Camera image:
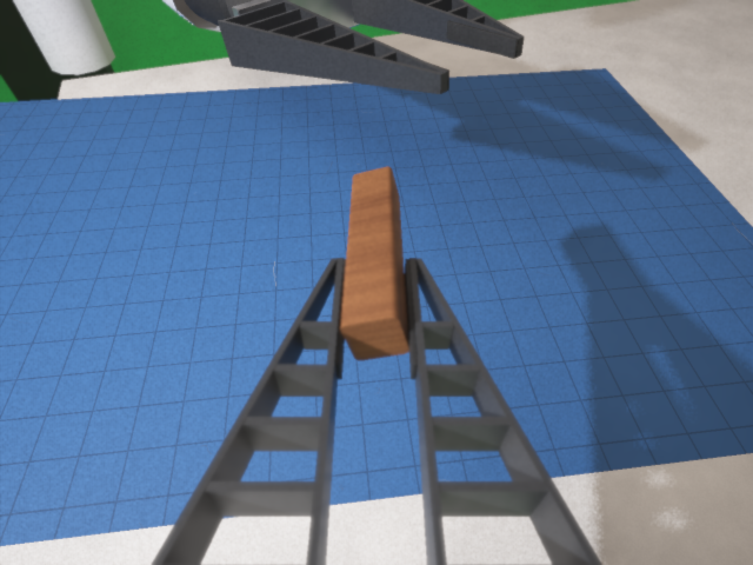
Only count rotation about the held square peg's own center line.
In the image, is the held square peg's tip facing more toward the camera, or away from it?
away

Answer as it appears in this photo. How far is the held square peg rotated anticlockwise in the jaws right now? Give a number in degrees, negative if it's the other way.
15

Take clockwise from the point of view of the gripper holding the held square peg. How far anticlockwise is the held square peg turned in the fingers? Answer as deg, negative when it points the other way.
15

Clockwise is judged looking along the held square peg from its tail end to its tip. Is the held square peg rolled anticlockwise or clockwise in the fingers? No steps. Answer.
anticlockwise
